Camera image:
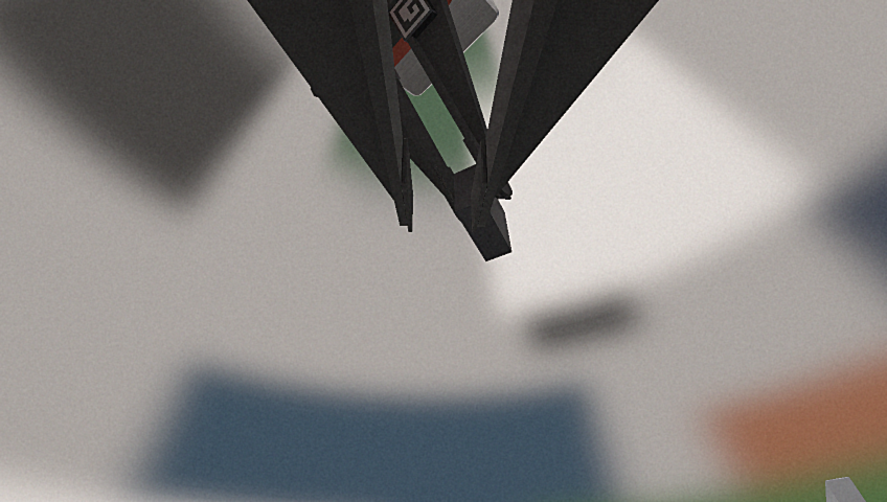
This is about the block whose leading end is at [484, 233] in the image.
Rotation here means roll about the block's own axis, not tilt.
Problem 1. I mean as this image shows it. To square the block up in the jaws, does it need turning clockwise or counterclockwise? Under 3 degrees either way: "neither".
counterclockwise
